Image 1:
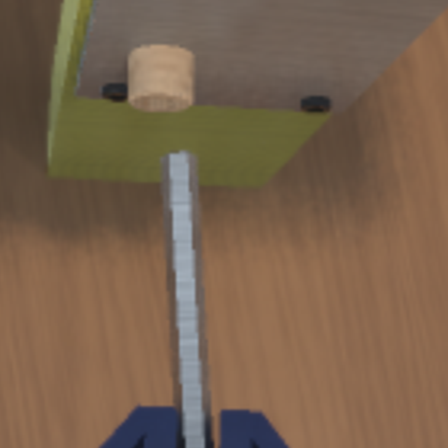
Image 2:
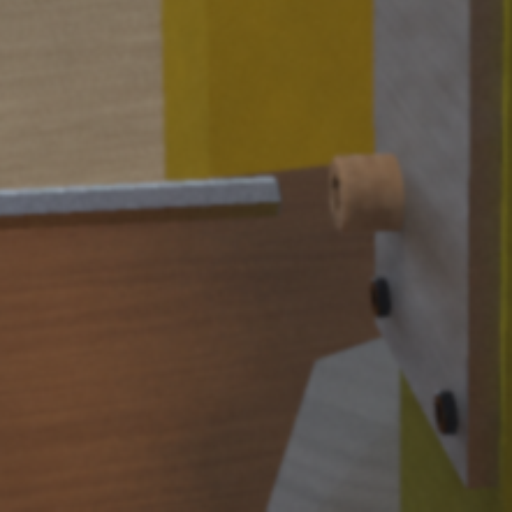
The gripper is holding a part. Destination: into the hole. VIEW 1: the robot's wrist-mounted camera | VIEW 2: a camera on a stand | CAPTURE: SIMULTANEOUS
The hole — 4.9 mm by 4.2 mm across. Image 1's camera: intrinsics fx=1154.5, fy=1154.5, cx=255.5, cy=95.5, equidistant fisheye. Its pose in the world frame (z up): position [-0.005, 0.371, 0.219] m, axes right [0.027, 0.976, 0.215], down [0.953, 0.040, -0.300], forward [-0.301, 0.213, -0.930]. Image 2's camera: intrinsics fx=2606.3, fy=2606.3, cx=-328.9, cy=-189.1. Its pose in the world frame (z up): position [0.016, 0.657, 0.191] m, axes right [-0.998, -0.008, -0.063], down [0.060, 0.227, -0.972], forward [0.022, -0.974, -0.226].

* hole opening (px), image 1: (160, 103)
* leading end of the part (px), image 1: (178, 154)
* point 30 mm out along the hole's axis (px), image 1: (156, 343)
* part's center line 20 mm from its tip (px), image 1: (187, 316)
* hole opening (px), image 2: (336, 195)
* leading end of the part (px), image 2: (277, 196)
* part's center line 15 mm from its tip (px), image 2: (138, 203)
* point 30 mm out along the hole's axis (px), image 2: (58, 208)
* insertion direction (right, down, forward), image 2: [1.00, -0.05, -0.05]
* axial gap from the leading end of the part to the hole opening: 6.8 mm
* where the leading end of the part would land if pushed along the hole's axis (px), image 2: (340, 193)
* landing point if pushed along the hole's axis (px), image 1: (179, 102)

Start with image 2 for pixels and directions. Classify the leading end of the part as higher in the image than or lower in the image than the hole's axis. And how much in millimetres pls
0.2 mm higher

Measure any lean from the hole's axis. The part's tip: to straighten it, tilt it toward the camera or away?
Toward, by 4°.

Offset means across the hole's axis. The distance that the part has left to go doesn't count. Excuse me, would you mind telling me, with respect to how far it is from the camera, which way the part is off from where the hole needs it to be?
Too near the camera

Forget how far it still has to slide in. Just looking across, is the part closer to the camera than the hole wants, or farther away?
closer
